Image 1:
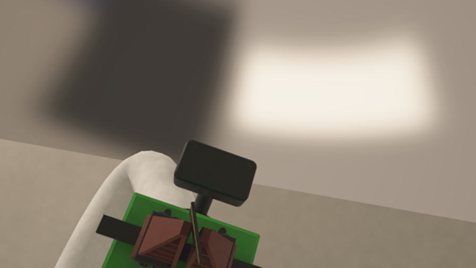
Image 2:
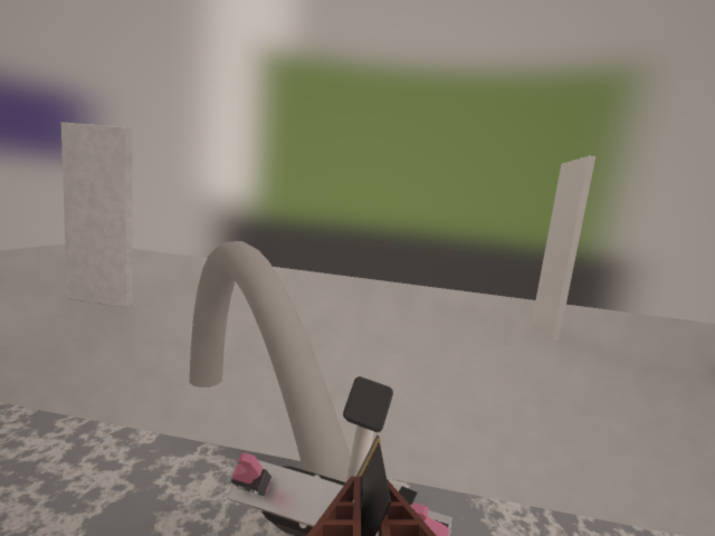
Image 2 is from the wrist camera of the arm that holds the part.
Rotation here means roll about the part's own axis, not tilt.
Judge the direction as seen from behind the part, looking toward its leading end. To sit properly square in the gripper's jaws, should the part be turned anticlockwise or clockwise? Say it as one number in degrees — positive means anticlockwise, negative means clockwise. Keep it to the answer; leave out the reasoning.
28

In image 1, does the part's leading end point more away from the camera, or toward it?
toward
